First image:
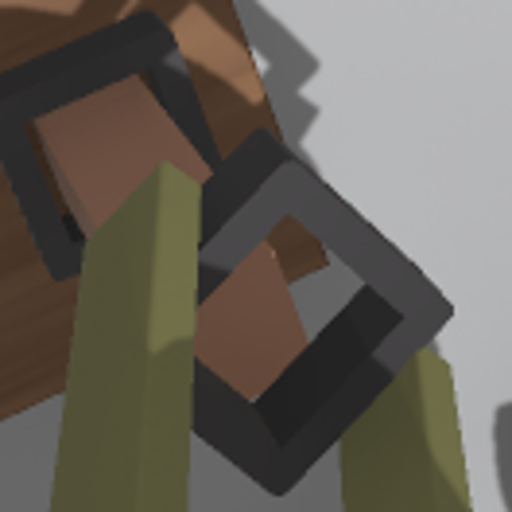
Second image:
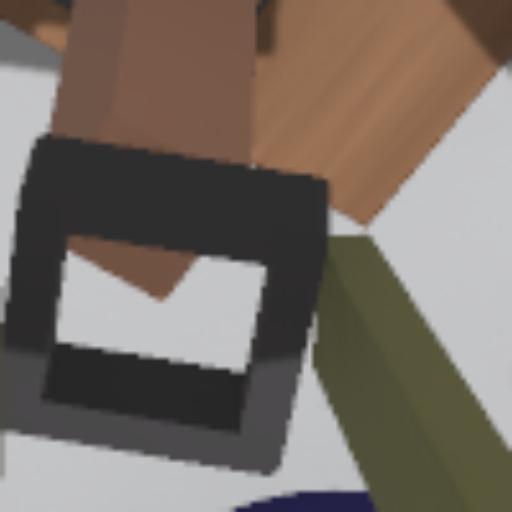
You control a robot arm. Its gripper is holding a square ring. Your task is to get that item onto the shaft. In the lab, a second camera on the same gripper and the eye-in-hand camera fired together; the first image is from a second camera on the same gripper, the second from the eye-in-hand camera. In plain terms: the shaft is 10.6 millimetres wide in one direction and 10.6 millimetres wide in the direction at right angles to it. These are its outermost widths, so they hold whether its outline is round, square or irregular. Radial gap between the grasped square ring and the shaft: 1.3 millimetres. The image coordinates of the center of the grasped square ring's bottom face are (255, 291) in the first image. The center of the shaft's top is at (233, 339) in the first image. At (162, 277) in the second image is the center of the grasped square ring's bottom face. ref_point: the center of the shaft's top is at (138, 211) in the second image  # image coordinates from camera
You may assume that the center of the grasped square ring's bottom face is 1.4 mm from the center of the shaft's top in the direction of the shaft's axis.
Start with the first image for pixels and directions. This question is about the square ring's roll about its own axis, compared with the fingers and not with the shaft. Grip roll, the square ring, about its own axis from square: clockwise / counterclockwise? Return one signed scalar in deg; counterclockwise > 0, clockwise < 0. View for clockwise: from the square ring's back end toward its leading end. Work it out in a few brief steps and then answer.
Across its leading end, its midline runs from (166, 385) to (343, 197)
Square in the fingers, that would run from (176, 393) to (334, 190)
So it's rolled about 6° clockwise
So: -6

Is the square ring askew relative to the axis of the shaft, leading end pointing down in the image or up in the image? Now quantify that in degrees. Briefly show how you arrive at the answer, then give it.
Leading end at (255, 291)
10 mm back along its center line: (298, 352)
If it were straight, that would be at (296, 348)
The difference has a component of 4.2 px down in the image
At about 13.11 px/mm, that's 4.2 / 13.11 = 0.3 mm
Its back end leans asin(0.3 / 10) = 2° that way, so its leading end points up in the image
So: 2° up

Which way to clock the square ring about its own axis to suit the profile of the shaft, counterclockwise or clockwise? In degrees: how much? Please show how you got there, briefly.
Across its leading end, its midline runs from (166, 385) to (343, 197)
Matched to the shaft, that would run from (138, 347) to (369, 237)
So it's rolled about 25° counterclockwise
So: 25° clockwise

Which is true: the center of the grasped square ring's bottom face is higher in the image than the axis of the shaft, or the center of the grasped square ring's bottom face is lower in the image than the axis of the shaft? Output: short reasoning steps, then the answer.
Leading end at (255, 291), shaft at (233, 339)
Gap along the axis ≈ 1.4 mm
Pushed straight on, it lands at (249, 284)
Its miss has a component of 53.6 px up in the image
Scale that way ≈ 12.26 px/mm
Offset = 53.6 / 12.26 = 4.4 mm
So: Higher
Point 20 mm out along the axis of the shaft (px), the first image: (317, 466)
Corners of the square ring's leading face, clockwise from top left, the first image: (259, 120), (423, 270), (251, 454), (77, 313)
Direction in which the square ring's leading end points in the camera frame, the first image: [-0.32, -0.29, 0.90]
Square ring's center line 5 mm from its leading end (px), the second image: (156, 319)
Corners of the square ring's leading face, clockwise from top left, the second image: (34, 129), (333, 176), (282, 414), (7, 369)
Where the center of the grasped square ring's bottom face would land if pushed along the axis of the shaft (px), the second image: (164, 265)

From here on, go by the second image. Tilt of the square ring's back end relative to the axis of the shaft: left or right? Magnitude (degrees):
2° left

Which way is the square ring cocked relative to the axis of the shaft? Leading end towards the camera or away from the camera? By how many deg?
1° away

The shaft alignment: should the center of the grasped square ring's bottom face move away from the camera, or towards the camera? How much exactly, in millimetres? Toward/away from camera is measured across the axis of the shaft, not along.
4.0 mm towards

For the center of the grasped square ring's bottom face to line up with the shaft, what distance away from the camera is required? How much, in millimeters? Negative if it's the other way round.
-4.0
